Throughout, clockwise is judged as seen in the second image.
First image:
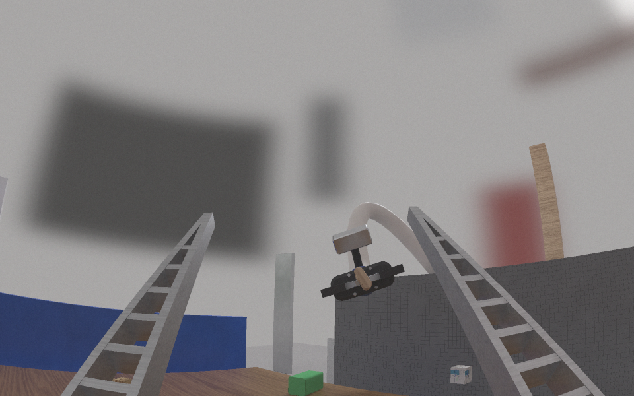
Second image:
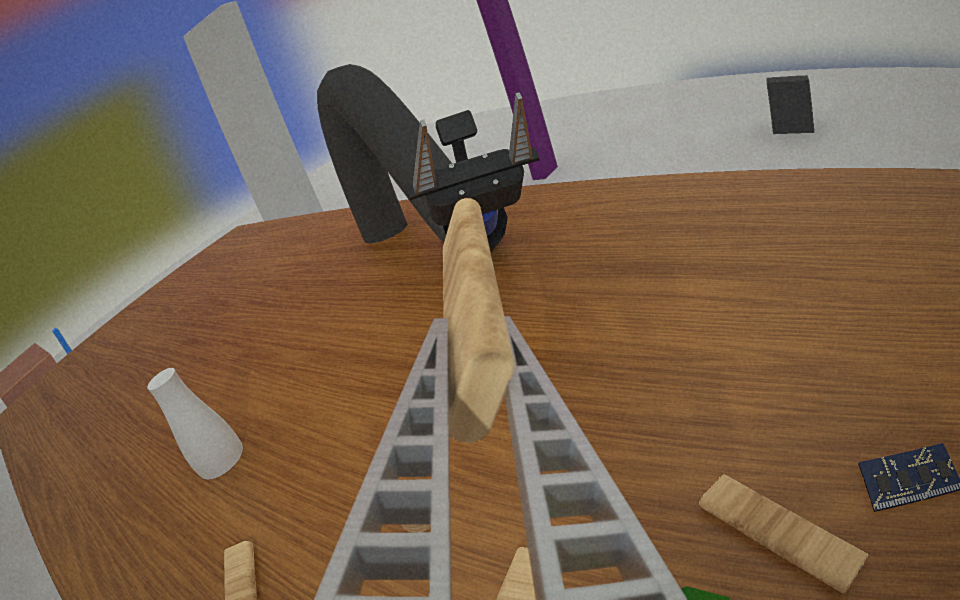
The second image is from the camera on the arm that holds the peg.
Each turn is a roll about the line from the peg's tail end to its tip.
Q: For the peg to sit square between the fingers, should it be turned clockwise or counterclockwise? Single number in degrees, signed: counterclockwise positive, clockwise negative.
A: +17
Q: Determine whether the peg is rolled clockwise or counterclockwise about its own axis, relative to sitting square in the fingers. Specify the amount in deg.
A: Clockwise, 17°
